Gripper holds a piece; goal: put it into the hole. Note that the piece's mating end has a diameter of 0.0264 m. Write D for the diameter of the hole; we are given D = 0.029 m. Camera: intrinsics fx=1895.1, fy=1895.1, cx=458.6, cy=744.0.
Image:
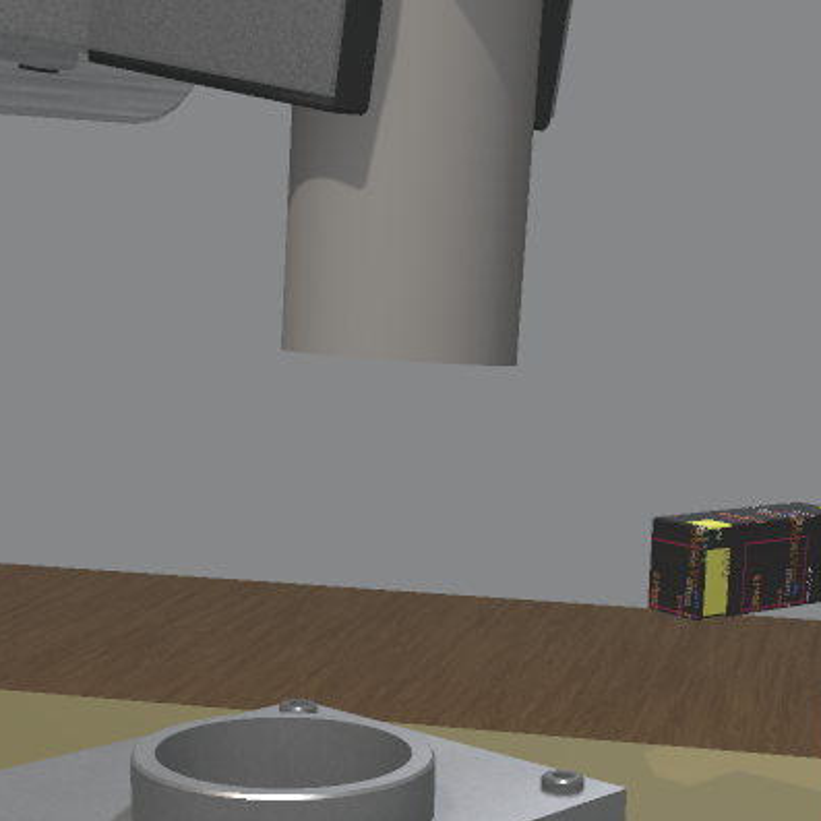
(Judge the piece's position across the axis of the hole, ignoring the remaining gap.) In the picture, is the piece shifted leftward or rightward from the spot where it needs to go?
It's shifted rightward.
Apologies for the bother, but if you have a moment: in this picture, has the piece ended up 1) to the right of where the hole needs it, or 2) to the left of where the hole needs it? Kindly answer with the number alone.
1
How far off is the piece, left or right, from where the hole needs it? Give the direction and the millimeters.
12.5 mm right
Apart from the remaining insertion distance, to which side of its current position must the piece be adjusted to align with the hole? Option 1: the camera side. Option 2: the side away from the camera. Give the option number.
1
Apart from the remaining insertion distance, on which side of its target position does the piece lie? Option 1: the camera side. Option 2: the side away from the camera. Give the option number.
2
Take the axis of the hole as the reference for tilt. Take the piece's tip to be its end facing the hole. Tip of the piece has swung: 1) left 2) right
1
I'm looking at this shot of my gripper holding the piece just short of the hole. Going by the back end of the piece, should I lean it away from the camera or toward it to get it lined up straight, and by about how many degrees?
Toward the camera, 2.8°
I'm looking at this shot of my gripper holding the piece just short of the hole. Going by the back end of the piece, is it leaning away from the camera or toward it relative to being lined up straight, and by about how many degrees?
Away from the camera, 2.8°
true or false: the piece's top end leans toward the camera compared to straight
false
